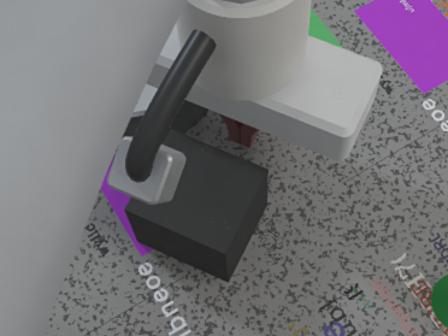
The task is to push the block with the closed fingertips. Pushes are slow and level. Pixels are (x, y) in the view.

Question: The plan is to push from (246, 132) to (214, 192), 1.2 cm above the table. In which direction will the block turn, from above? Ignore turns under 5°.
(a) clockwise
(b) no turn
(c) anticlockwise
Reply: b
